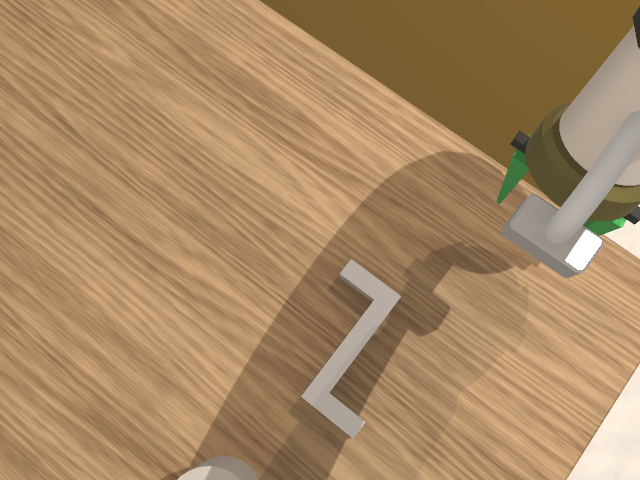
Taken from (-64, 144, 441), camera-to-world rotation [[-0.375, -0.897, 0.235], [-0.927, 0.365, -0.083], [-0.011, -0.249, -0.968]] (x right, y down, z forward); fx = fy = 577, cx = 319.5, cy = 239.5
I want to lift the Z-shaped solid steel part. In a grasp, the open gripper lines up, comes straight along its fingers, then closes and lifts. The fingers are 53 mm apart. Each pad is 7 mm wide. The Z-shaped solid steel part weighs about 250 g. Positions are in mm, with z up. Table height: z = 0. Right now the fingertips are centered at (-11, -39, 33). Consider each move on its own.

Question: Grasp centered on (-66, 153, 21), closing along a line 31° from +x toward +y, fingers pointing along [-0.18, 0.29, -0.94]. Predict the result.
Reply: The fingers miss it, and close on air.

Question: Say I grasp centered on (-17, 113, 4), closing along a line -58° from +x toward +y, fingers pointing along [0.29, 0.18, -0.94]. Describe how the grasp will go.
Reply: A finger hits the Z-shaped solid steel part on the way in.

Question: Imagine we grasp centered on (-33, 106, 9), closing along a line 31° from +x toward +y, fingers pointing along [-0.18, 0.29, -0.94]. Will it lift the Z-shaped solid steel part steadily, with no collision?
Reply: Yes.

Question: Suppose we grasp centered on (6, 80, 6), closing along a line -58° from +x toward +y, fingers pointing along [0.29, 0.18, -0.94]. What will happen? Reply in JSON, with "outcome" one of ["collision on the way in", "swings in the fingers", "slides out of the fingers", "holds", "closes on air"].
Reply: {"outcome": "holds"}

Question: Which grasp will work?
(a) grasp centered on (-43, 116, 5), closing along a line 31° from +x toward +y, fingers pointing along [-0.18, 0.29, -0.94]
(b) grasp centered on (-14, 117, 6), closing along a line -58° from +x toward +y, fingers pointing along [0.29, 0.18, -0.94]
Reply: (a)

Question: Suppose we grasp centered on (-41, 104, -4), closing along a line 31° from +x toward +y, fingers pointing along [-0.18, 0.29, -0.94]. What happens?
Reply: A finger hits the table on the way in.

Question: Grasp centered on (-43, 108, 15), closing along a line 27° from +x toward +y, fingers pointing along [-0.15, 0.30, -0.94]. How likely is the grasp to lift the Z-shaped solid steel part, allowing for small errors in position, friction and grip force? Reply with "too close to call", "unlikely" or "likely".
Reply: too close to call
